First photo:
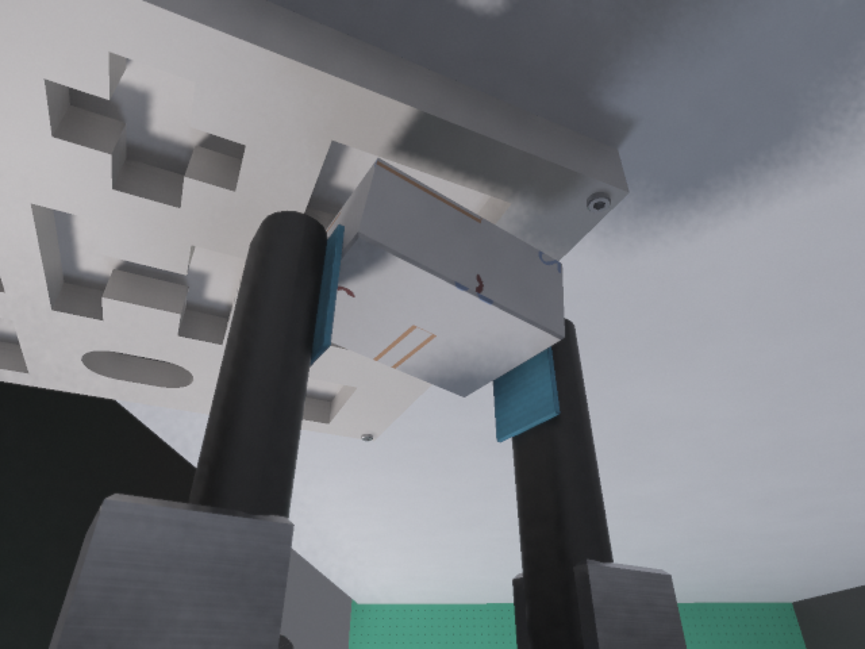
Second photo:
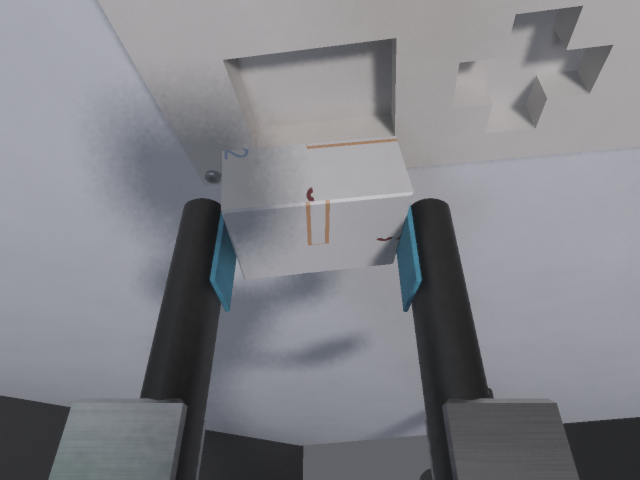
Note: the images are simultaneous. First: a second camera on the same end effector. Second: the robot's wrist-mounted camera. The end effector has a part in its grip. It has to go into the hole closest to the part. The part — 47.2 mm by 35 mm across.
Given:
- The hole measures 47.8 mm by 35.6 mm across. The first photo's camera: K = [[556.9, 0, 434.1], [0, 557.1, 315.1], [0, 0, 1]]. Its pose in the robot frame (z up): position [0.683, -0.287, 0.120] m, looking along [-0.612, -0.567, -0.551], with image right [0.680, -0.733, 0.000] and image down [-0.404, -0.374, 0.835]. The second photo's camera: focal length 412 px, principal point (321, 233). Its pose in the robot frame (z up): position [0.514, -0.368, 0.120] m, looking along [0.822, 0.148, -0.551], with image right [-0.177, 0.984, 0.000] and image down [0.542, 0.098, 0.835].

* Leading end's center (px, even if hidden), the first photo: (432, 256)
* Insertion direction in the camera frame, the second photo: [0.00, -0.83, 0.55]
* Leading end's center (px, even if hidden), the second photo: (311, 184)
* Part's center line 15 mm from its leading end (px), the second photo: (317, 224)
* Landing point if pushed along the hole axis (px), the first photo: (432, 190)
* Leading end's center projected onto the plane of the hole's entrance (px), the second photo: (312, 135)
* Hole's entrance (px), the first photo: (400, 219)
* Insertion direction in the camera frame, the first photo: [0.00, -0.83, 0.55]
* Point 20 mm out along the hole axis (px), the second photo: (316, 149)
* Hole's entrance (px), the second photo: (316, 102)
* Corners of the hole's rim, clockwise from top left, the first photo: (332, 140), (511, 203), (450, 279), (295, 235)
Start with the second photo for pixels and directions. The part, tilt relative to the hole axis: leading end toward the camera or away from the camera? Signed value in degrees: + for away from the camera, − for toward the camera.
+1
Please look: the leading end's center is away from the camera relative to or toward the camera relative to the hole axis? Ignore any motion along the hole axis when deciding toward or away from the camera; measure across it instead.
Away
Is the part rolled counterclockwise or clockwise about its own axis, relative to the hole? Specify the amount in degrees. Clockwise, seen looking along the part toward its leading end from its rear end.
Clockwise, 8 degrees
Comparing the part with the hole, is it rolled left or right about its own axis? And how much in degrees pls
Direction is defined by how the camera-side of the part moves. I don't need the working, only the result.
Right, 8 degrees
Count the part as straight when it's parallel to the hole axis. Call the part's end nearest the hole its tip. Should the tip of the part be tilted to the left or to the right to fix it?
The tip should be tilted to the right.
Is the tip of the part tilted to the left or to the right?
The tip is tilted to the left.
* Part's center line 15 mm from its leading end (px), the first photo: (424, 308)
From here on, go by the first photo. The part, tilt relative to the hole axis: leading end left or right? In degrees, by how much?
Right, 6 degrees
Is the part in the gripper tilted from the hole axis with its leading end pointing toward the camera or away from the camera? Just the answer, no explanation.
Away
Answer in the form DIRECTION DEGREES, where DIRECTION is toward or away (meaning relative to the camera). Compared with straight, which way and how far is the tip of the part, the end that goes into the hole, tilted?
away 3
